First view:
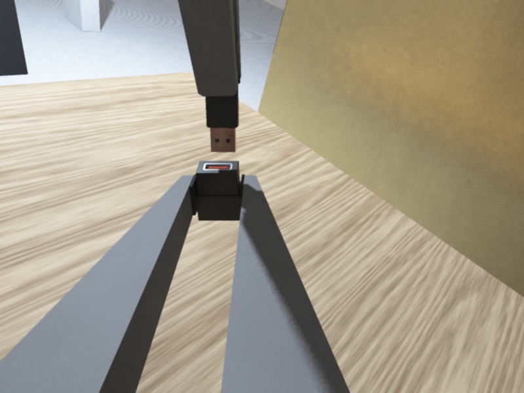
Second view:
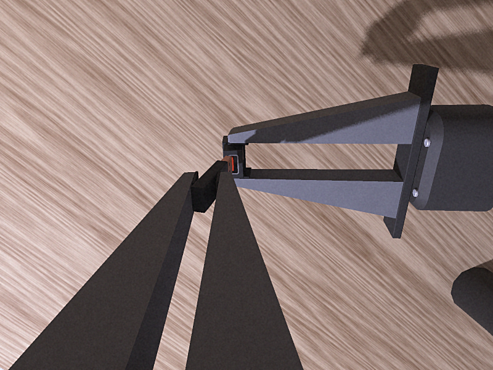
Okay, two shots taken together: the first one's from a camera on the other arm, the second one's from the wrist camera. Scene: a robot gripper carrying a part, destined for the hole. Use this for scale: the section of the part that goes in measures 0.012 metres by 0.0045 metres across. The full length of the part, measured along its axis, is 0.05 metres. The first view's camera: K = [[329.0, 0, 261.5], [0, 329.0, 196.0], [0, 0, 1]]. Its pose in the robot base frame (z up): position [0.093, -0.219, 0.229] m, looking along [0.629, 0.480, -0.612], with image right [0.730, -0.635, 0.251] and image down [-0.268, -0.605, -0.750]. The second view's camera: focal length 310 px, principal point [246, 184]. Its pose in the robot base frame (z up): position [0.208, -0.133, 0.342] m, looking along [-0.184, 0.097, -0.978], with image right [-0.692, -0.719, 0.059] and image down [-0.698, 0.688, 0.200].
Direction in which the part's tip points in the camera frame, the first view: [-0.01, 0.94, 0.33]
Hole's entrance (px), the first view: [217, 166]
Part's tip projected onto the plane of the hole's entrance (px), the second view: [229, 160]
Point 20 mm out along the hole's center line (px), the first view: [214, 129]
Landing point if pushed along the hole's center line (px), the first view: [224, 164]
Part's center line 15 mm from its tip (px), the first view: [222, 120]
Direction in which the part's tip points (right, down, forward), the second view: [0.27, -0.42, 0.87]
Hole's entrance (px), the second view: [233, 164]
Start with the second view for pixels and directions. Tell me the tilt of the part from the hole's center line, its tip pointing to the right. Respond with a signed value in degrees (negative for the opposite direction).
15.7
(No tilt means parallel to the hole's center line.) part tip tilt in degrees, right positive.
15.7
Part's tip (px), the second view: [229, 164]
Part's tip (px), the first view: [223, 151]
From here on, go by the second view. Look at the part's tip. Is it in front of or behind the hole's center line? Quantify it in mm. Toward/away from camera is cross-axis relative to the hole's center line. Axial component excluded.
2.7 mm in front
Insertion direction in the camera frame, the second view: [0.00, -0.44, 0.90]
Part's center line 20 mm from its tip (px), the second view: [218, 176]
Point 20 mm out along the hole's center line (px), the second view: [232, 177]
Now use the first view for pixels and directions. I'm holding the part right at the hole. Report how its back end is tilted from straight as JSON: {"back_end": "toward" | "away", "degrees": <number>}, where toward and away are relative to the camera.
{"back_end": "away", "degrees": 15.5}
